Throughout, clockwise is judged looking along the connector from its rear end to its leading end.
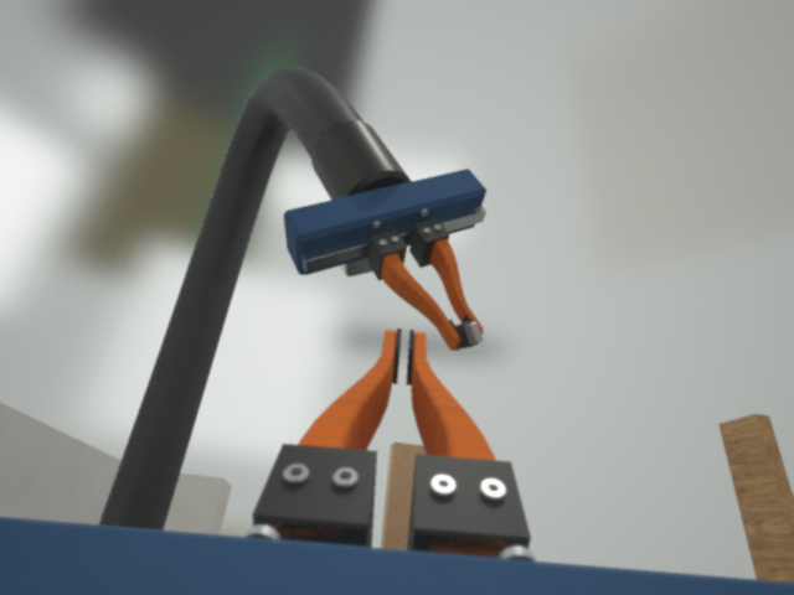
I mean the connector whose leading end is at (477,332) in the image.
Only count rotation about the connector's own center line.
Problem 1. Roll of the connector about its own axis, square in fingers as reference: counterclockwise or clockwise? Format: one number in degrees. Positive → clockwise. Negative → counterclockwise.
0
